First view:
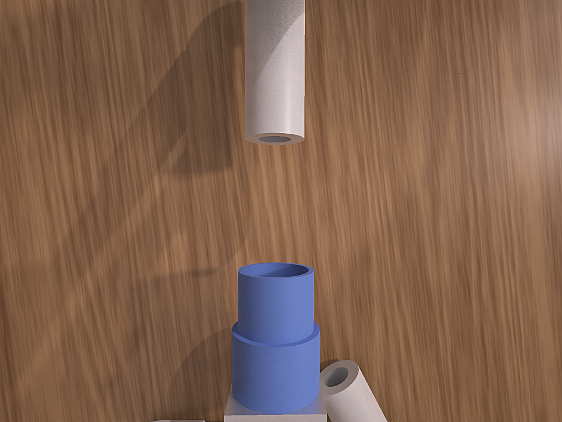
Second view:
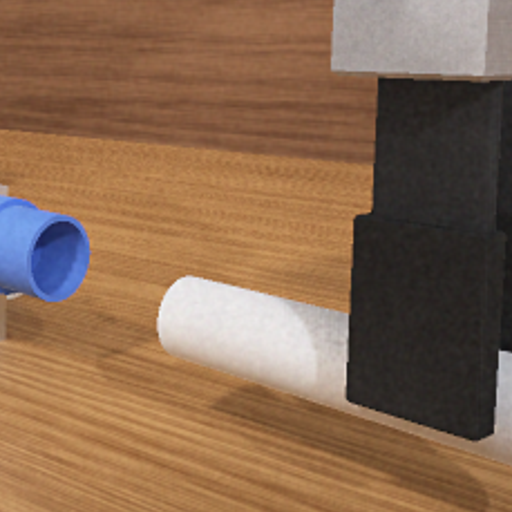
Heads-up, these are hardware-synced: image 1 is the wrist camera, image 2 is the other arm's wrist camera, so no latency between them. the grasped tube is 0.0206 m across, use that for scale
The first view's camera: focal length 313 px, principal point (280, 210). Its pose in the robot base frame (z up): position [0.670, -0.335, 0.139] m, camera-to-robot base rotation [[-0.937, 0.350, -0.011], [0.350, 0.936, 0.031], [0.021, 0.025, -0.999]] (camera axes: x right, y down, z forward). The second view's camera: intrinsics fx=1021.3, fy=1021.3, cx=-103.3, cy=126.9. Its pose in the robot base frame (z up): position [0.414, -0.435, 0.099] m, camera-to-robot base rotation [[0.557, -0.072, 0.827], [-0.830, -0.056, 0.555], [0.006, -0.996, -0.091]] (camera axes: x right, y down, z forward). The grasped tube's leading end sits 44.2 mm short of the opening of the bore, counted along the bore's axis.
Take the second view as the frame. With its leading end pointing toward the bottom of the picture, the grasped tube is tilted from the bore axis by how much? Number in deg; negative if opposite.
0.0
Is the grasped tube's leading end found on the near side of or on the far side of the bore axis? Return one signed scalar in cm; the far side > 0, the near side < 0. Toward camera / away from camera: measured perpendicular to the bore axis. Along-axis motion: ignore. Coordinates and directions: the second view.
+0.25
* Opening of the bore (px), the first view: (276, 269)
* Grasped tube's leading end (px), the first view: (274, 139)
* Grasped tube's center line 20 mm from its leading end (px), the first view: (275, 81)
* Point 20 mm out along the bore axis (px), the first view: (276, 209)
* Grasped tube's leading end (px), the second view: (185, 316)
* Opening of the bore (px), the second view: (59, 258)
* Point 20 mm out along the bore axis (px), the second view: (111, 272)
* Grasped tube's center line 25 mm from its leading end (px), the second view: (272, 341)
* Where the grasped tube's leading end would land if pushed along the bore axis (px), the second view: (59, 281)
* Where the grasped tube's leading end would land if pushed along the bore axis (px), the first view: (274, 265)
